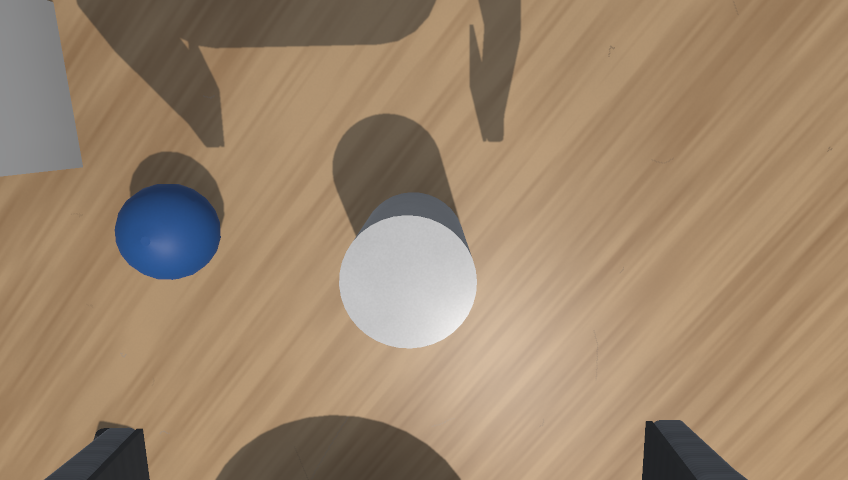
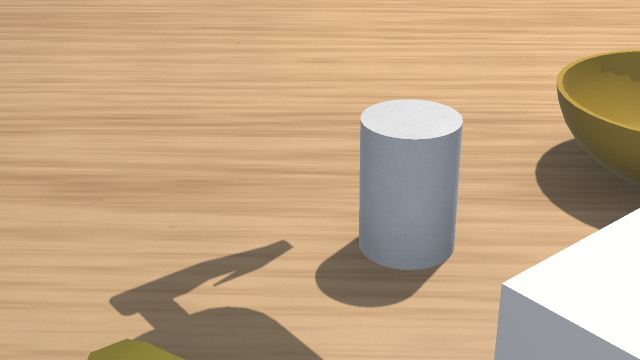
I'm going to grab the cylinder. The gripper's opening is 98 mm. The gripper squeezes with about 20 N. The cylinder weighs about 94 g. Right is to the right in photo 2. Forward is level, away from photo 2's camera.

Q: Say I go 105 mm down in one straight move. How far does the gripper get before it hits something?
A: All the way
